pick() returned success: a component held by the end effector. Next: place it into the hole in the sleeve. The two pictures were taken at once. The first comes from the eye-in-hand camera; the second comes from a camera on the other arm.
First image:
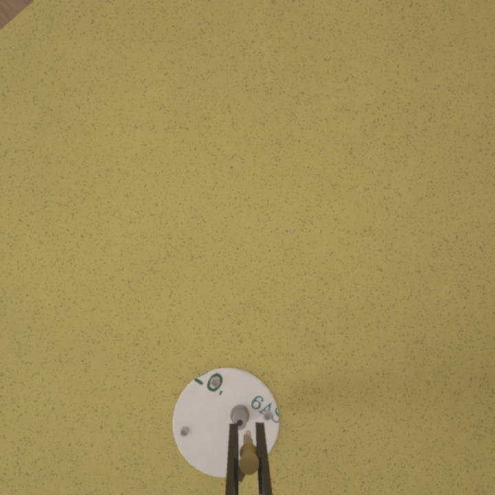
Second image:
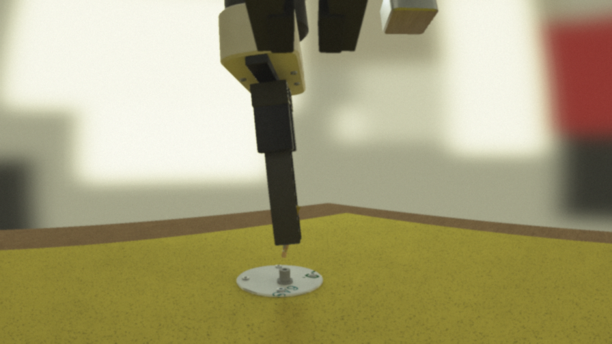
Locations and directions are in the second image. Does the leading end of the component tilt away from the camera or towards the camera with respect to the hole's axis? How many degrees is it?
Away, 1°
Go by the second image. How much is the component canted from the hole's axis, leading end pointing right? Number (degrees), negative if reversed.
-13
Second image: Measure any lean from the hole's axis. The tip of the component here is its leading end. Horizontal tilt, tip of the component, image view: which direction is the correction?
Right
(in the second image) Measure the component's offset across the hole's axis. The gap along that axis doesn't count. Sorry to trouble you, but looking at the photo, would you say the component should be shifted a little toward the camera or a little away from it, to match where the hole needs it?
away
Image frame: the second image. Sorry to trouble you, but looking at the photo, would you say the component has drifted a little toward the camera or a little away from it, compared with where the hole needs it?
toward
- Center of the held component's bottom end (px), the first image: x=247, y=433
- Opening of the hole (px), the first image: x=239, y=423
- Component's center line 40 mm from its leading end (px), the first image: x=249, y=461
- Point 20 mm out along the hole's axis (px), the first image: x=239, y=441
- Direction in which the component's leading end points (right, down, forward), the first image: [-0.01, 0.27, 0.96]
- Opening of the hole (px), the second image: x=284, y=269
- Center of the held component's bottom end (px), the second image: x=283, y=257
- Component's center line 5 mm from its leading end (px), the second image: x=284, y=251
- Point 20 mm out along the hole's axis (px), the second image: x=284, y=245
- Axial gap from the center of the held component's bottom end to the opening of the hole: 11.9 mm
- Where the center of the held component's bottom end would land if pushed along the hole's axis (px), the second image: x=283, y=271
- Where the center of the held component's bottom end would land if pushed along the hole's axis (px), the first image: x=247, y=423
